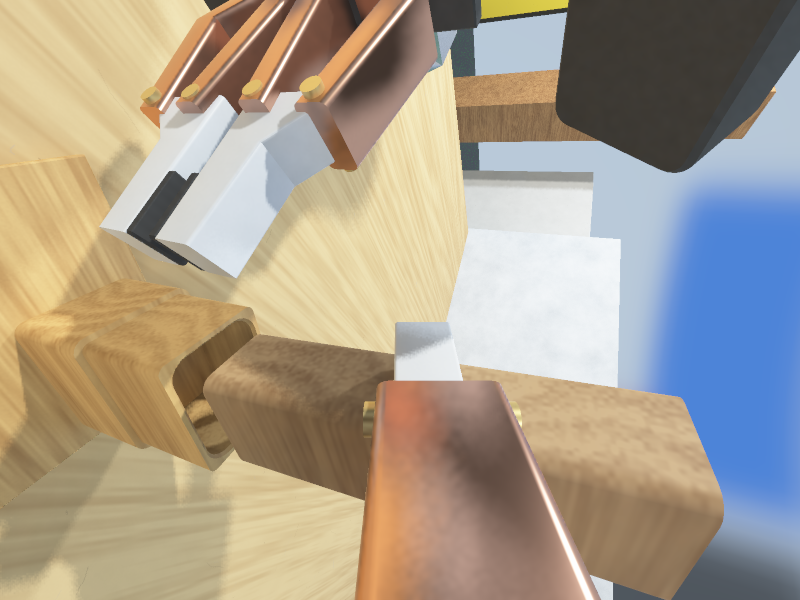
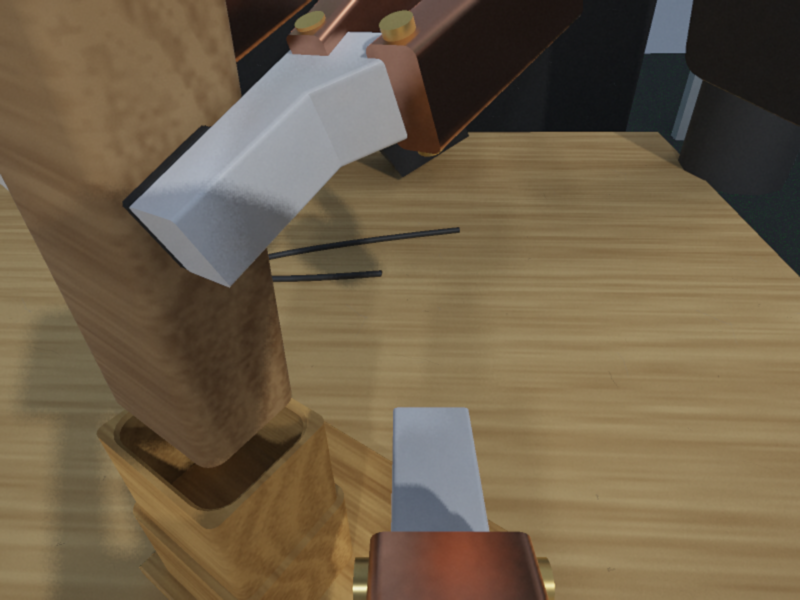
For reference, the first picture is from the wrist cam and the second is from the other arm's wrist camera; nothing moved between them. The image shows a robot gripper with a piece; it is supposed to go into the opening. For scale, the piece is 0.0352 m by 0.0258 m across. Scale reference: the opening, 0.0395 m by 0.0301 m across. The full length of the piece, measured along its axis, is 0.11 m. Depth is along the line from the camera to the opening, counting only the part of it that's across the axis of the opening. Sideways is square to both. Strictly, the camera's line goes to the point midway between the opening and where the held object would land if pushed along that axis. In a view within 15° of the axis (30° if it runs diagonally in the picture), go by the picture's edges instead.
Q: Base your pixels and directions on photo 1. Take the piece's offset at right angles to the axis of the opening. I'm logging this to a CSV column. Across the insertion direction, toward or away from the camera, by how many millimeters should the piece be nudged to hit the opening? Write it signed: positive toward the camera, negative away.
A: -0.7

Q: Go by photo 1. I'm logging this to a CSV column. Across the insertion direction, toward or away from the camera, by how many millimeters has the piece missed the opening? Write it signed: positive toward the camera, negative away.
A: 0.7

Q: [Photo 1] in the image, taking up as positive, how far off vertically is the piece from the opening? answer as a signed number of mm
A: -0.8 mm

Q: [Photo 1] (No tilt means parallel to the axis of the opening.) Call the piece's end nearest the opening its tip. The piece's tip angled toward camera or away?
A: away

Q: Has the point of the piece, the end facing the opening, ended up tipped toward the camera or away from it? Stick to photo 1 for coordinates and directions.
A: Away from it

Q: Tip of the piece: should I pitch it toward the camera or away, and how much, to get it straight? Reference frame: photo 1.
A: Toward, 3°

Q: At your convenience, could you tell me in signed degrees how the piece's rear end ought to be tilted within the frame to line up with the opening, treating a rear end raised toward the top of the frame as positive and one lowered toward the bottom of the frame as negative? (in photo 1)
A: -3°
